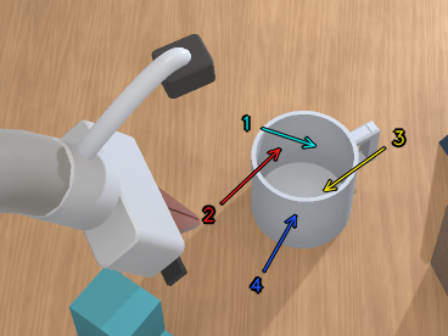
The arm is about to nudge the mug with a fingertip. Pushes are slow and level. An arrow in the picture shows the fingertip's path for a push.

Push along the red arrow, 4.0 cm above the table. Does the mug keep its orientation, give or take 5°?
No.
